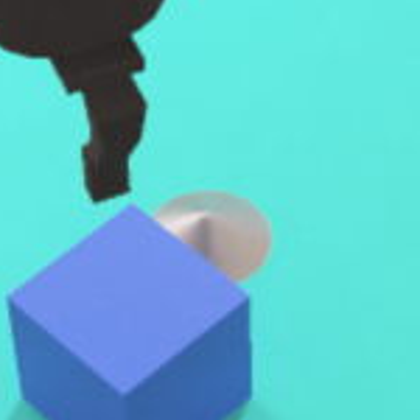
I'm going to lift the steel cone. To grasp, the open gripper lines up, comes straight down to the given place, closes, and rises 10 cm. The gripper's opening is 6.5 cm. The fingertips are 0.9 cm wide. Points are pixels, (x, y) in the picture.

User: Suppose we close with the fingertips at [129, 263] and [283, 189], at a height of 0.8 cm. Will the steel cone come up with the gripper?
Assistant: No
